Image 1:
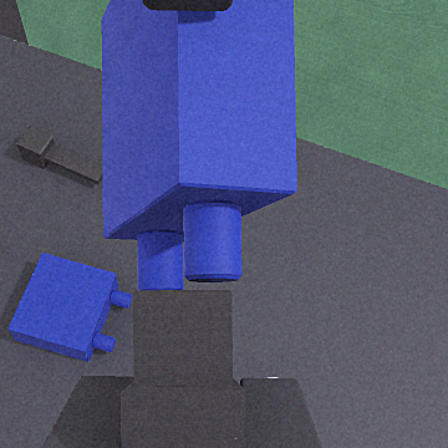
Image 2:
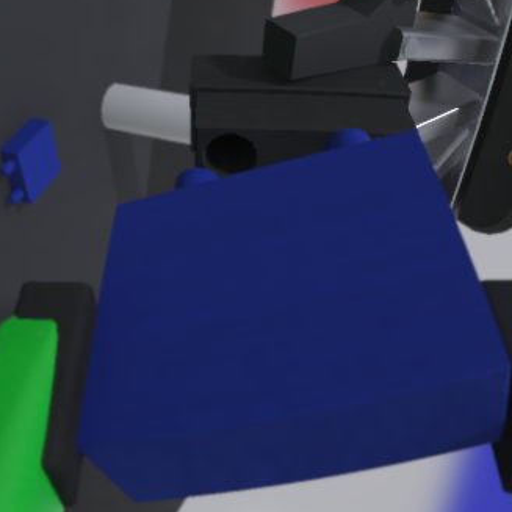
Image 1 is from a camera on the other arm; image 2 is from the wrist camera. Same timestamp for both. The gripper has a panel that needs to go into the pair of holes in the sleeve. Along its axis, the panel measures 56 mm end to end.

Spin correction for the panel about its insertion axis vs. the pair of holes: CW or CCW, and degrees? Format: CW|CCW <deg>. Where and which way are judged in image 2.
CW 19
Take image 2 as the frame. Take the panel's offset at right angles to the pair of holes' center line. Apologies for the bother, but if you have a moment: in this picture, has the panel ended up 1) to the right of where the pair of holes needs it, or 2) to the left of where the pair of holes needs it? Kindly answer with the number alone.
2
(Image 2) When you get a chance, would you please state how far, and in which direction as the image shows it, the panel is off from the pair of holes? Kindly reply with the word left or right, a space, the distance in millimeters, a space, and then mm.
left 6 mm
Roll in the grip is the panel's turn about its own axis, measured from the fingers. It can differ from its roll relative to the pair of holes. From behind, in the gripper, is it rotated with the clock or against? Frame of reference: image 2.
against
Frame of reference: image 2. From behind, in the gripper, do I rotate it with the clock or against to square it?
with
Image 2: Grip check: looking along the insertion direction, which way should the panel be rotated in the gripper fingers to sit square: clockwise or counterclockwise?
Clockwise
